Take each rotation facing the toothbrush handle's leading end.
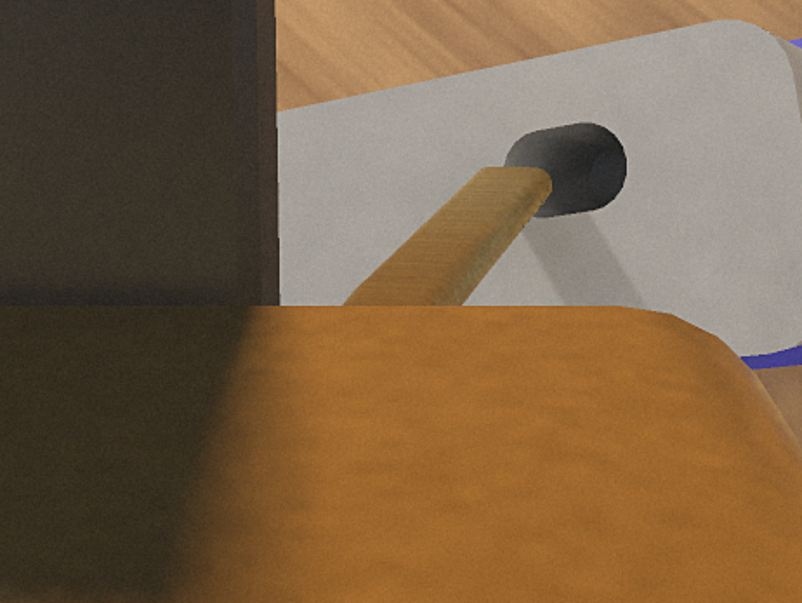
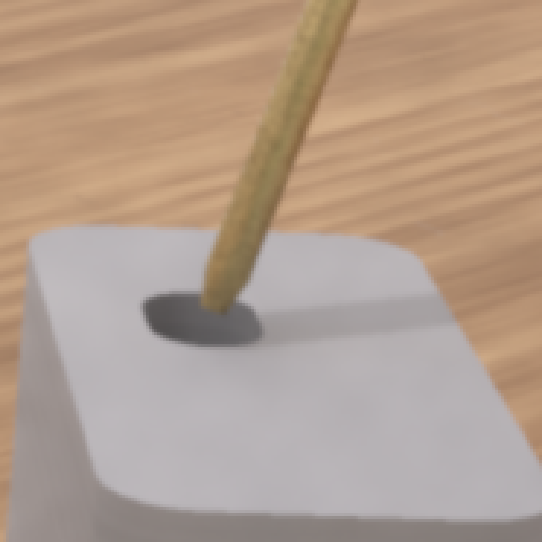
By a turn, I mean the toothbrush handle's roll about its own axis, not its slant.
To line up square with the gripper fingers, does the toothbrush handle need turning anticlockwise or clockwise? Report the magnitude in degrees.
anticlockwise, 3.0 deg
